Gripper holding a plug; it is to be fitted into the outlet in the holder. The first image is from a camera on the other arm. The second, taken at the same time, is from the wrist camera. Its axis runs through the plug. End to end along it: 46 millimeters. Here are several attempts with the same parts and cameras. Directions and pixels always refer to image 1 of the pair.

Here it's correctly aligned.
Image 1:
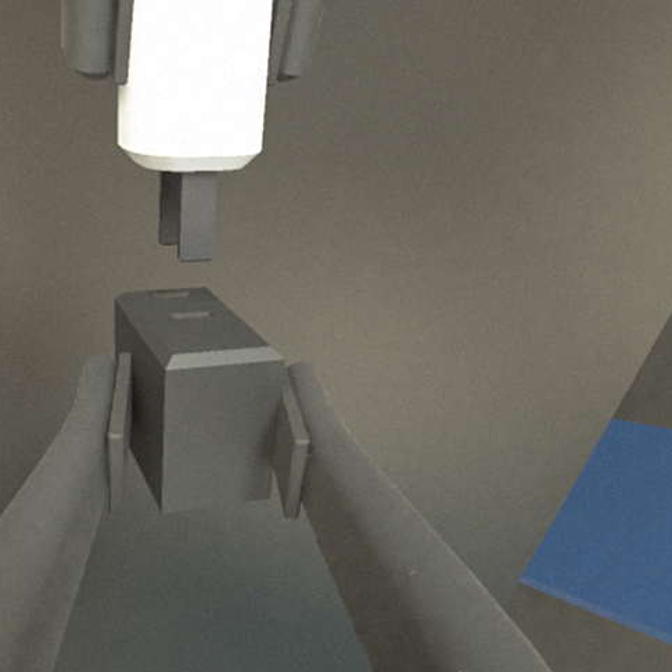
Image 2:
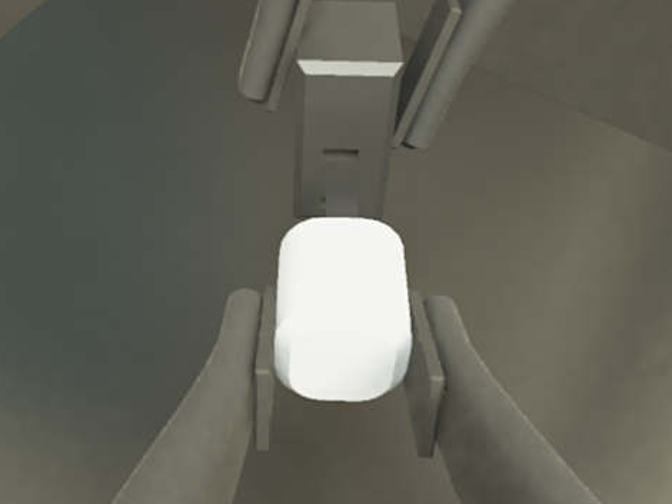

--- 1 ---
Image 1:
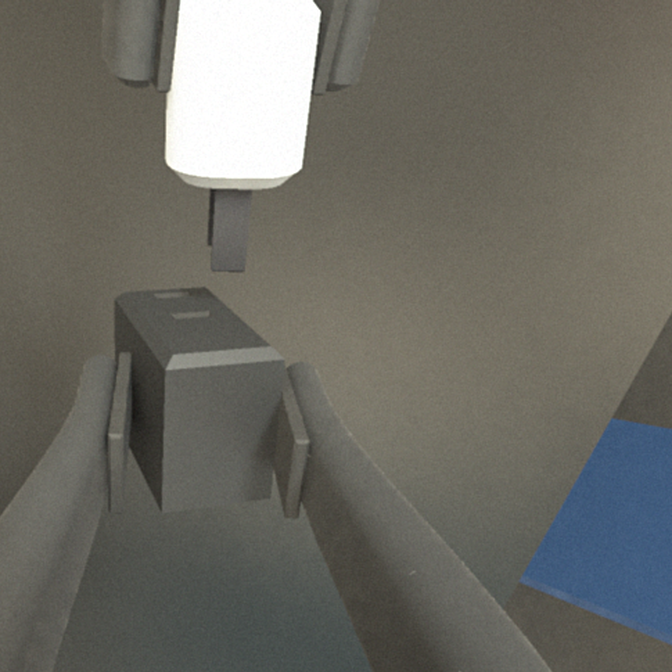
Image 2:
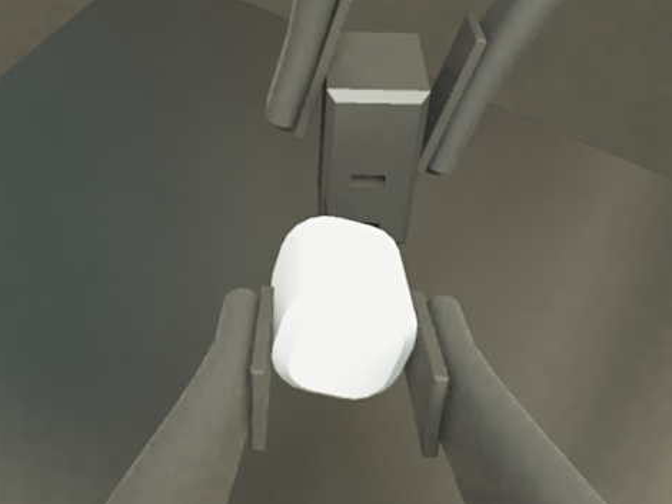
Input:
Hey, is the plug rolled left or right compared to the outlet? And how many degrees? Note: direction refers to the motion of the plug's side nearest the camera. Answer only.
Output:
Left, 15°
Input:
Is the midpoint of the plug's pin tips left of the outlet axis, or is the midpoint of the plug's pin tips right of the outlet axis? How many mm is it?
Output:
Right, 7.8 mm
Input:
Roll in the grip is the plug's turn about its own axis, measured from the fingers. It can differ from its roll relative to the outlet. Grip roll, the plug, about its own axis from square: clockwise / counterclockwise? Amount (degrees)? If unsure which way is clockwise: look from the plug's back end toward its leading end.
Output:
Clockwise, 15°
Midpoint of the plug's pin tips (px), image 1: (225, 257)
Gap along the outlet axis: 8.9 mm

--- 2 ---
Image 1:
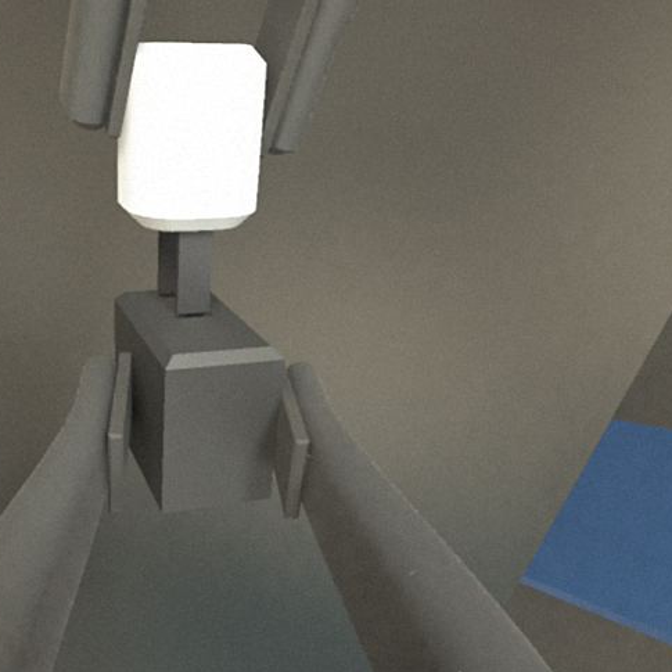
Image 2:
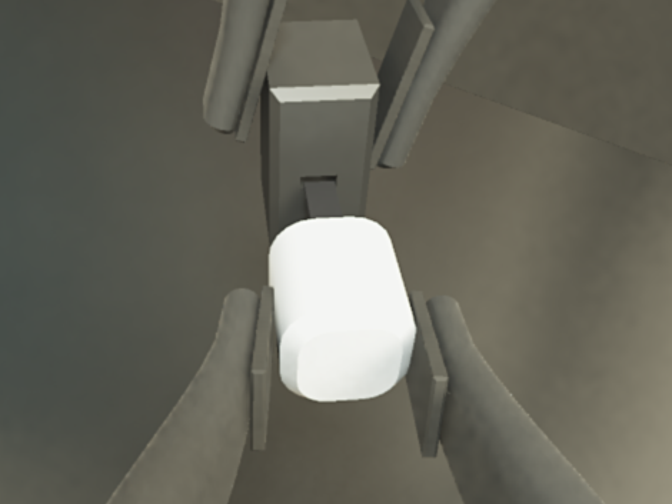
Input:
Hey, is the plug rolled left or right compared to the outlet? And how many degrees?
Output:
0°
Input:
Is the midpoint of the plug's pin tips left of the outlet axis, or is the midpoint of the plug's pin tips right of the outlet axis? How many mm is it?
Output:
Left, 0.1 mm
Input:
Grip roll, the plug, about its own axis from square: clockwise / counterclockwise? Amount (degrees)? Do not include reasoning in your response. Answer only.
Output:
0°
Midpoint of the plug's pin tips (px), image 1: (182, 303)
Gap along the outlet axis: 0.2 mm

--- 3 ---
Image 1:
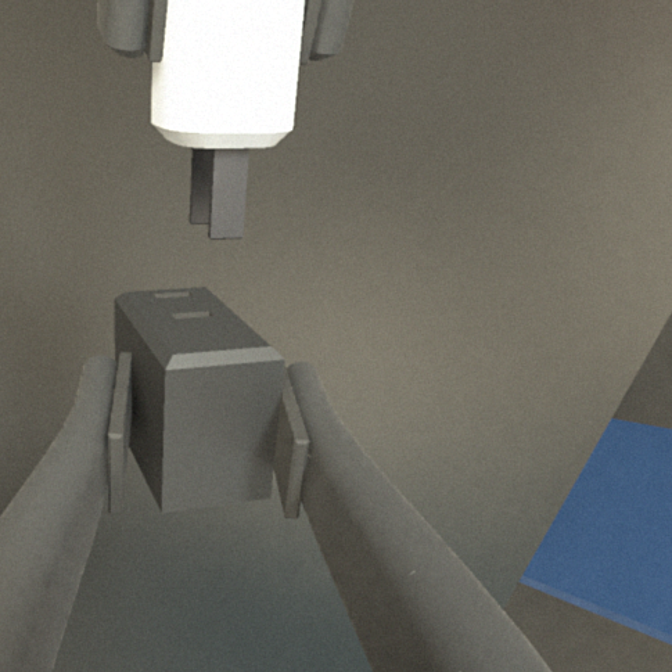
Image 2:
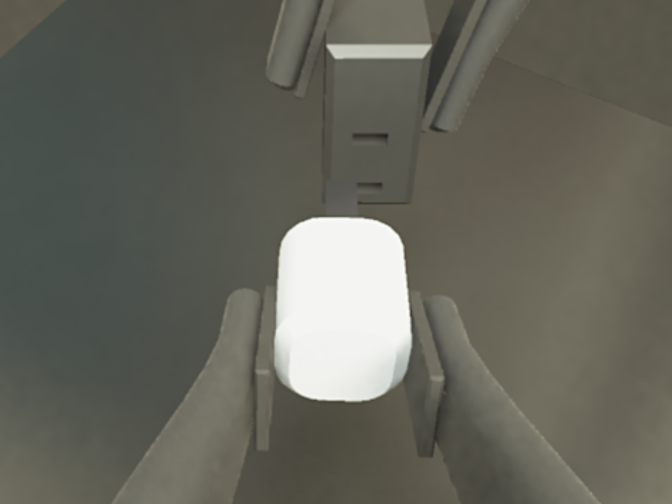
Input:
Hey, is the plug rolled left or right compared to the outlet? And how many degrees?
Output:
Left, 2°
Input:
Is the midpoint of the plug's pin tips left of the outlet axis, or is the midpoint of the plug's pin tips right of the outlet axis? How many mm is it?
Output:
Right, 5.6 mm
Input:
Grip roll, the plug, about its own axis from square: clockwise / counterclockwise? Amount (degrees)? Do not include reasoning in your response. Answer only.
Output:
0°
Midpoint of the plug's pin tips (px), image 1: (214, 231)
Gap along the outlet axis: 13.7 mm

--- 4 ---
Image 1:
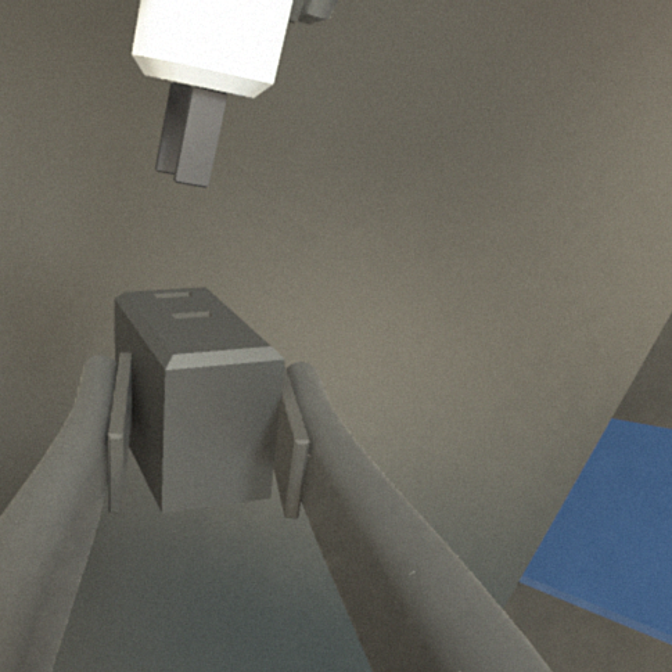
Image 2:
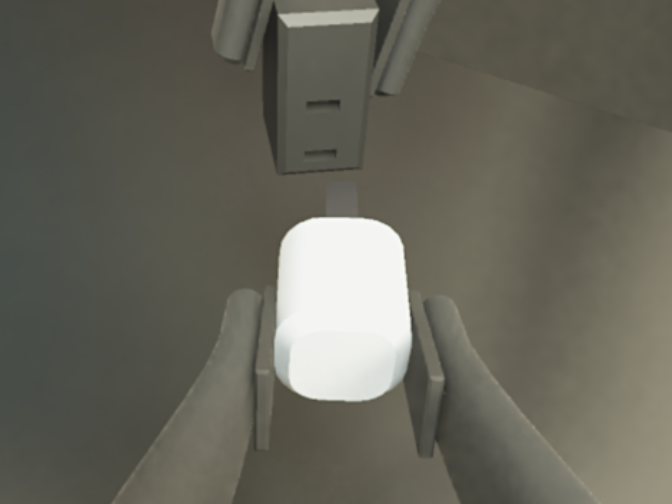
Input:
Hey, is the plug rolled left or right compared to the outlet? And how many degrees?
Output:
0°
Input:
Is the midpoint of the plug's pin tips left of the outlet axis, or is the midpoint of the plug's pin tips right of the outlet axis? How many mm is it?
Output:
Left, 1.3 mm
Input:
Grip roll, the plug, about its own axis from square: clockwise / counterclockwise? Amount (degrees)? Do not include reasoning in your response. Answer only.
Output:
0°
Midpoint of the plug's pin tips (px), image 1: (180, 179)
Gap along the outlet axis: 23.1 mm

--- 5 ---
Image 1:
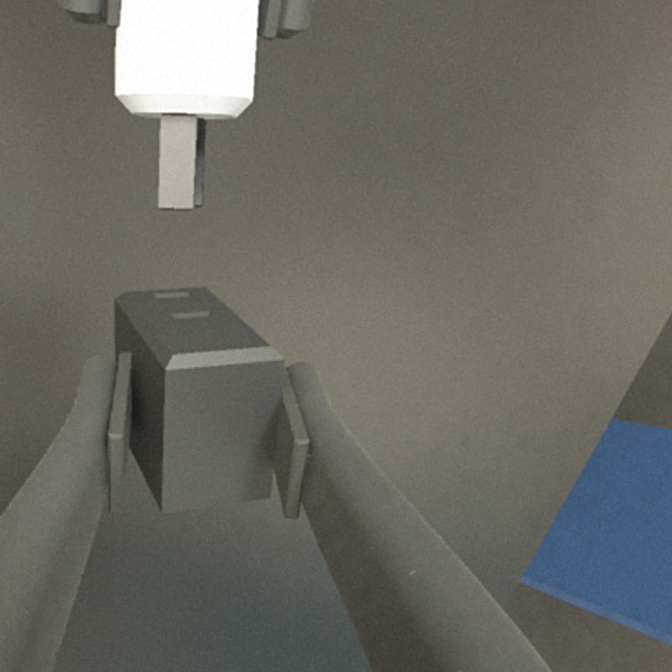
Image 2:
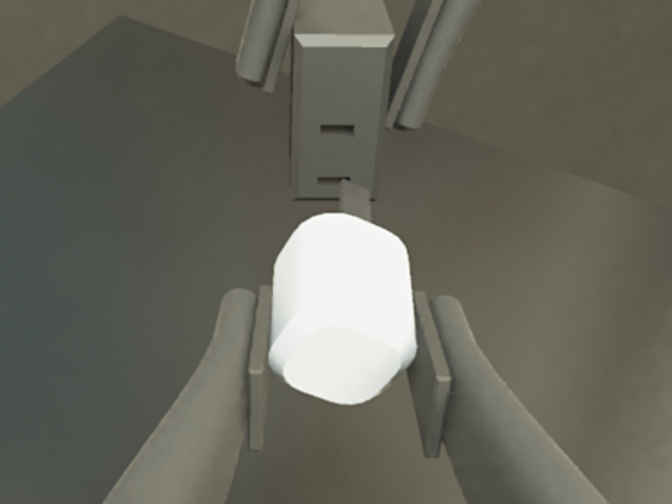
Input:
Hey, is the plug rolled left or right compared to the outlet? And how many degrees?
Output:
Left, 26°
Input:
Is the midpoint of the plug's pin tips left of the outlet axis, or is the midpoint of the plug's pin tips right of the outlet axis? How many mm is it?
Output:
Left, 0.9 mm
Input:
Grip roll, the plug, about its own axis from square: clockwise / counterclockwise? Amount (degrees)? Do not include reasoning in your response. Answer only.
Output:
Clockwise, 26°
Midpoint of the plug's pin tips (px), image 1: (181, 208)
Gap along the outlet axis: 18.0 mm
